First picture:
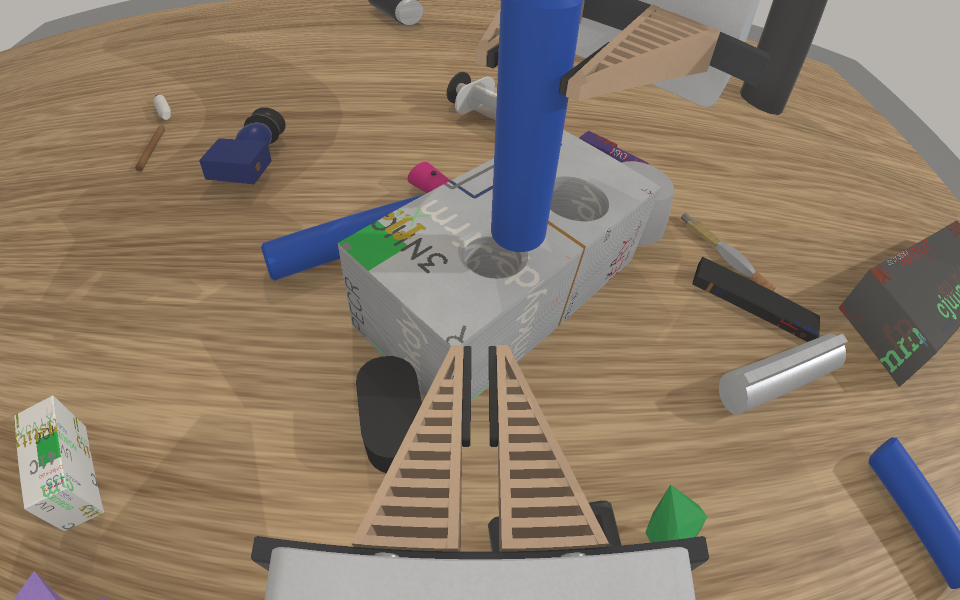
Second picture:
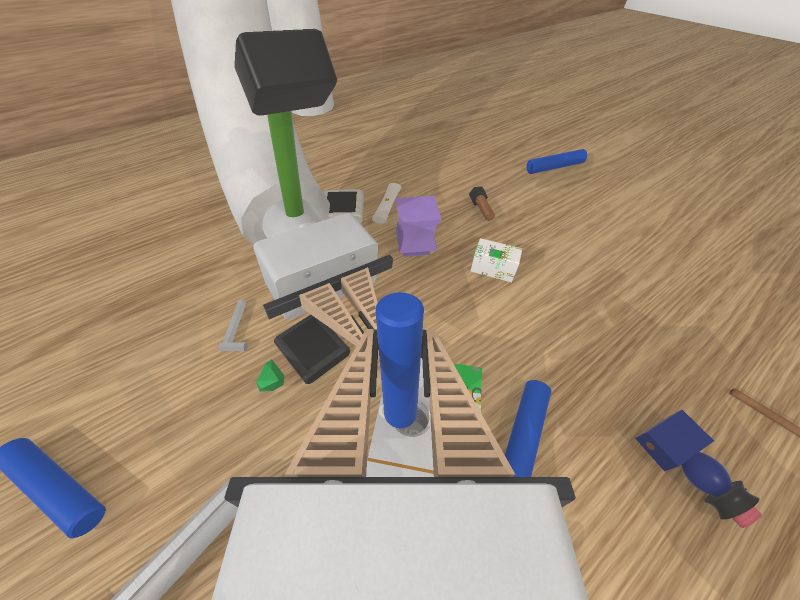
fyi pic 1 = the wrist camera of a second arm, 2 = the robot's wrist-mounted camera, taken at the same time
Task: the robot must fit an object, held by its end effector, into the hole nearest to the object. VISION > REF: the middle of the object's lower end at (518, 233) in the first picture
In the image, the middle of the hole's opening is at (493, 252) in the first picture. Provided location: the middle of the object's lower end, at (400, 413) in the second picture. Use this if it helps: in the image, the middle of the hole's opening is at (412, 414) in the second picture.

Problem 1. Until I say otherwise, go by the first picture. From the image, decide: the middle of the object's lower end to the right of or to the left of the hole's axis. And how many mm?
right, 7 mm
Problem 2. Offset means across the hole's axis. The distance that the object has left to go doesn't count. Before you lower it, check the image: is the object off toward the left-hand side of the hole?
No
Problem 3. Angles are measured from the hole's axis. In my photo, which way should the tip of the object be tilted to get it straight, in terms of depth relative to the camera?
Toward the camera
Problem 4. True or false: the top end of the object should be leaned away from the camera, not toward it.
True
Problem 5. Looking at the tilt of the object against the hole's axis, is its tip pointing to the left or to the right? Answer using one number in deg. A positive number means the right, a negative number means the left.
3.0
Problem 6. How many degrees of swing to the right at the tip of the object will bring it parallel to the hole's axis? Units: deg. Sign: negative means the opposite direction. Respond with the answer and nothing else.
-3.0
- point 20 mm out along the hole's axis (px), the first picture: (499, 208)
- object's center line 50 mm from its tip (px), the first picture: (531, 107)
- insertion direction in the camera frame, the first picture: [-0.08, 0.64, 0.77]
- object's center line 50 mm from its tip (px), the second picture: (400, 359)
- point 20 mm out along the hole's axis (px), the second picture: (413, 402)
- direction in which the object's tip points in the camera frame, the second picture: [0.00, 0.72, 0.70]
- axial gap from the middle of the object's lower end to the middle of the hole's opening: 11 mm
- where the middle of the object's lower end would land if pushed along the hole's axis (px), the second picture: (400, 419)
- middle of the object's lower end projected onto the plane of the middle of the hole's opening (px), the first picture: (513, 256)
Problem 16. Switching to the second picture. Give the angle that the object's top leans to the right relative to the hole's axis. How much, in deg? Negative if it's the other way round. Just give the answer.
-0.6
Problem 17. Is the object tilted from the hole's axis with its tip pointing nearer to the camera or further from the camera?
nearer
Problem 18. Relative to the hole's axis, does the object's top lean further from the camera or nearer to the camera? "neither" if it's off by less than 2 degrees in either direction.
further
